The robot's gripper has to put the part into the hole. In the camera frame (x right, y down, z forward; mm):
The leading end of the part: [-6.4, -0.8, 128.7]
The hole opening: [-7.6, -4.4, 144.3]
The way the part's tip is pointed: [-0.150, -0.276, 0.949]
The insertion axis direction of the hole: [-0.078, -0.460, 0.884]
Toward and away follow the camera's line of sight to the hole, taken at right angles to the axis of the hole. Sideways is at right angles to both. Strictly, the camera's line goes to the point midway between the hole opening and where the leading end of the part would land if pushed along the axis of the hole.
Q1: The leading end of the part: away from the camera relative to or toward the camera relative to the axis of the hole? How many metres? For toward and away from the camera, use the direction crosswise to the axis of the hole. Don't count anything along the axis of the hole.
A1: toward, 0.0041 m

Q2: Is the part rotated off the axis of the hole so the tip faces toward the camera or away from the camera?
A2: away

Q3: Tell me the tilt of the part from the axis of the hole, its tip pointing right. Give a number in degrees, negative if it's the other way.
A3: -5
